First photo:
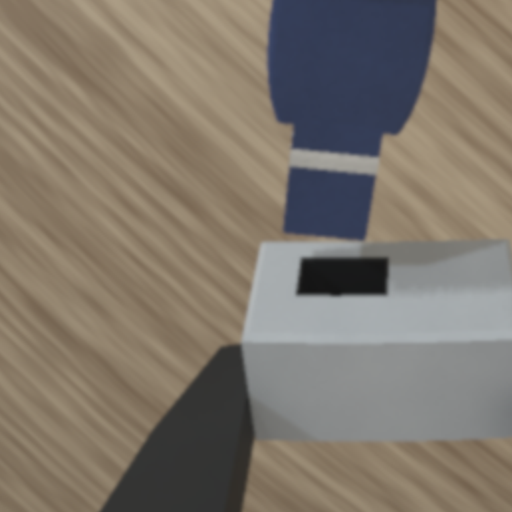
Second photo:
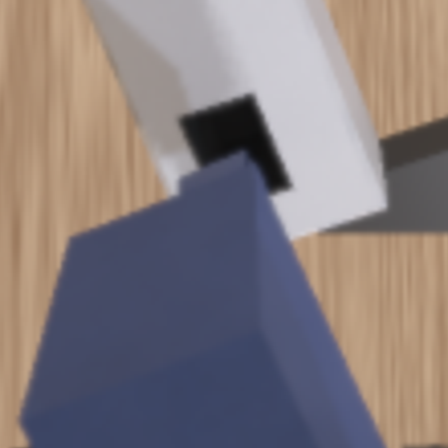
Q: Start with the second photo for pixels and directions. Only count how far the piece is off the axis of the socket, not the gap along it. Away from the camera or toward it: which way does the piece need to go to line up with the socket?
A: toward
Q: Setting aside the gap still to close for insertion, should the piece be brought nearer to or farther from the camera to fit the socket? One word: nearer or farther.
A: nearer
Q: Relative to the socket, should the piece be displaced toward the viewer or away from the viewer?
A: Toward the viewer
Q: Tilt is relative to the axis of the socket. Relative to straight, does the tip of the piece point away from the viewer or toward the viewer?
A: away
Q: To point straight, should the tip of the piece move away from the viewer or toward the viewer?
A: toward
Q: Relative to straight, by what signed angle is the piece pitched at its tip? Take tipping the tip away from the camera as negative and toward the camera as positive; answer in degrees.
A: -10.0°
